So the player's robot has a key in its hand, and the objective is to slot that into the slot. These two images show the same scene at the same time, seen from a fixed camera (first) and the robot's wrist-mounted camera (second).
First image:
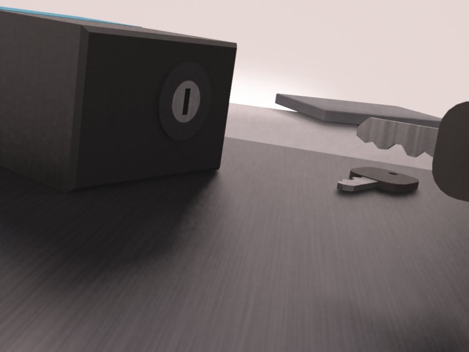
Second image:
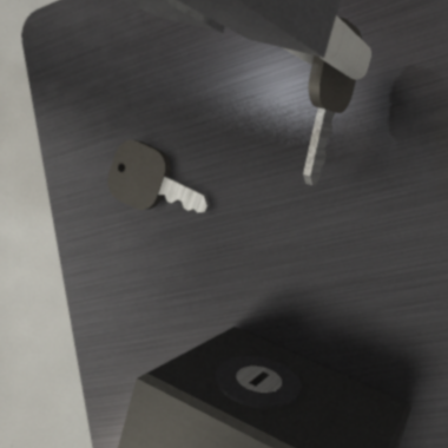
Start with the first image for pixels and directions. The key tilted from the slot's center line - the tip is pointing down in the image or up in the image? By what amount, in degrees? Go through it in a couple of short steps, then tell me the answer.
Tip at [358, 130]
30 mm back along its center line: [463, 149]
If it were straight, that would be at [461, 154]
The difference has a component of 5.1 px up in the image
At about 3.81 px/mm, that's 5.1 / 3.81 = 1.3 mm
Its back end leans asin(1.3 / 30) = 2° that way, so its tip points down in the image
Answer: 2 deg down
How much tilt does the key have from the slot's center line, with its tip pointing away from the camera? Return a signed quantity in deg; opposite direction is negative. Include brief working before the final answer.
If it were straight, the key would be seen about 66° from end-on
It's seen about 69° from end-on
Its back end leans 69 - 66 = 3° away from the camera, so its tip points towards the camera
Answer: -3
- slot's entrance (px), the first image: [186, 101]
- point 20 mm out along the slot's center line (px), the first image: [231, 112]
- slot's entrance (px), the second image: [259, 378]
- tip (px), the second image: [310, 184]
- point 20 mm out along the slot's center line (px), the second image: [276, 320]
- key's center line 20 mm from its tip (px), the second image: [325, 119]
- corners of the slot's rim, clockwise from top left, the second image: [248, 383], [262, 371], [270, 374], [255, 386]
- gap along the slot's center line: 65.8 mm
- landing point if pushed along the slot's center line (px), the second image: [253, 383]
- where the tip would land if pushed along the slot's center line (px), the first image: [187, 91]
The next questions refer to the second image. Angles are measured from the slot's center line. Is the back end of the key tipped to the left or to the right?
left
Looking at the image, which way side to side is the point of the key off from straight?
Right
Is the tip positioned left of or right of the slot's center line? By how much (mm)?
1.3 mm left
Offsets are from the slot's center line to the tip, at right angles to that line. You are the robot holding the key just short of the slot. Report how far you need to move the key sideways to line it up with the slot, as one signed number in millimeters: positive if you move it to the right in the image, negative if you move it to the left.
+1.3 mm
